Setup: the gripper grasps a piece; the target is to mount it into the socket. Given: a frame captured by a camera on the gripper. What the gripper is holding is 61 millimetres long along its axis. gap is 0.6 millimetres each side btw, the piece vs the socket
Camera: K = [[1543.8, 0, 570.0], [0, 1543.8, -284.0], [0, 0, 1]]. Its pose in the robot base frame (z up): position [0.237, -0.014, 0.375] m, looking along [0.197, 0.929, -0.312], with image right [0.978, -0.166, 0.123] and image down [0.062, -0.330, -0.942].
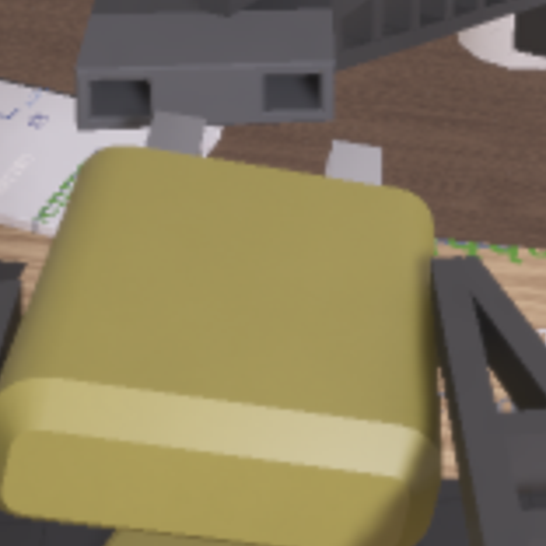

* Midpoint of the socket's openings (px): (206, 97)
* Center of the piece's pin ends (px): (267, 141)
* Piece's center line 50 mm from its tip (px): (223, 408)
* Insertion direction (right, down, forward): [-0.18, -0.24, 0.96]
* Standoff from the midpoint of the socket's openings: 11.3 mm
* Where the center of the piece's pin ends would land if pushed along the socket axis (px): (268, 99)
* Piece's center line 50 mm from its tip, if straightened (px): (261, 408)

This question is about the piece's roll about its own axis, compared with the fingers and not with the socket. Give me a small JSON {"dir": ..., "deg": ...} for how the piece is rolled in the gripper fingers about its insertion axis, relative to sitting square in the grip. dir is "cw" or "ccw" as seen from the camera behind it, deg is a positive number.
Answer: {"dir": "cw", "deg": 11}

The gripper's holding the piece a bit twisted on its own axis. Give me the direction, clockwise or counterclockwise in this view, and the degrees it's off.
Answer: Clockwise, 11°

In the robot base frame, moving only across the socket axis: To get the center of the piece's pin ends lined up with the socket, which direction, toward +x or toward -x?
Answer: -x

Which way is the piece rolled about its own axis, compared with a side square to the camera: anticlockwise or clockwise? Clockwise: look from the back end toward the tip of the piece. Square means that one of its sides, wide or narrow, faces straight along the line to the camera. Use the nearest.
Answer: Clockwise

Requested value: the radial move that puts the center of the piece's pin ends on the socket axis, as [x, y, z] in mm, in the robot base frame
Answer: [-7.9, 0.0, 0.2]

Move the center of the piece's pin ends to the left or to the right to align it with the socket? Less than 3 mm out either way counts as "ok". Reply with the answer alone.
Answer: Left

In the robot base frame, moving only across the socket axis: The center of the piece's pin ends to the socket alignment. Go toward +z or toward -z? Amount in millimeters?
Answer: +z, 0.2 mm

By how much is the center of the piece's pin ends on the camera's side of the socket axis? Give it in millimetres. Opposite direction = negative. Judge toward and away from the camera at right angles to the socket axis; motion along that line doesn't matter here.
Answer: -0.2

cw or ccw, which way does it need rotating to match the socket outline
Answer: ccw
